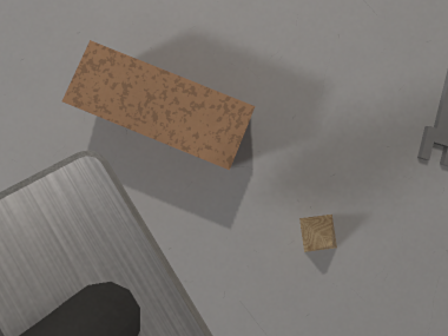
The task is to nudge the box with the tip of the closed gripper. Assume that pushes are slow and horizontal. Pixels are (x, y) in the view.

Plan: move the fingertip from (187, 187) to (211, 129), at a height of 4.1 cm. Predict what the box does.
It slides, and turns counterclockwise by about 35° (seen from above).

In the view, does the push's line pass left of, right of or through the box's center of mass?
Right of it

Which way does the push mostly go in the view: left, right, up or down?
up
